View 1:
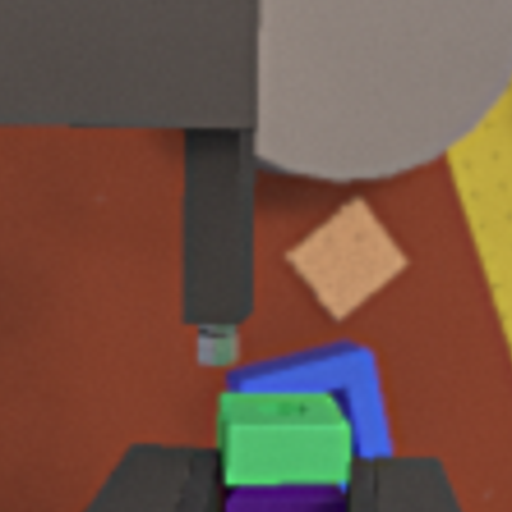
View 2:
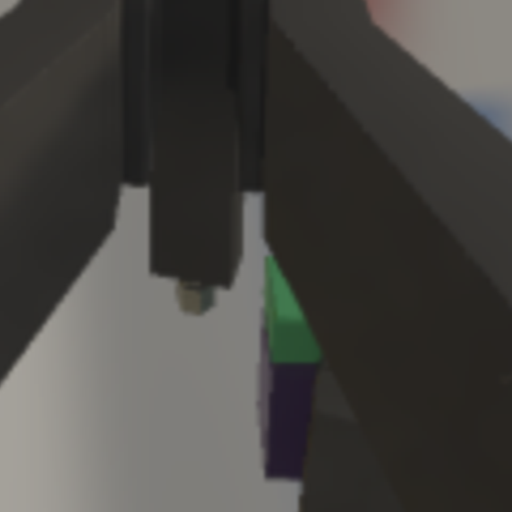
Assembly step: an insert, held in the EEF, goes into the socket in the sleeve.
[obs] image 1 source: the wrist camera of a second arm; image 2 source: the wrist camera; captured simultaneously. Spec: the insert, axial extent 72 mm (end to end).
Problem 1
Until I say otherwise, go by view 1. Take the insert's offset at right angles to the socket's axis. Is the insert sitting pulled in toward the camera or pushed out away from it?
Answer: Pushed out away from the camera, 14.8 mm.

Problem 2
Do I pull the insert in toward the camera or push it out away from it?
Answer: Pull it in toward the camera, 14.8 mm.

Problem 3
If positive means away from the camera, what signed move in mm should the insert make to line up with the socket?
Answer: -14.8 mm

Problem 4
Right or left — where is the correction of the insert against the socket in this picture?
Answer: Right

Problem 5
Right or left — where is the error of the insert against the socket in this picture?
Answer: Left

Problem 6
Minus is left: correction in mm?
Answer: 6.9 mm
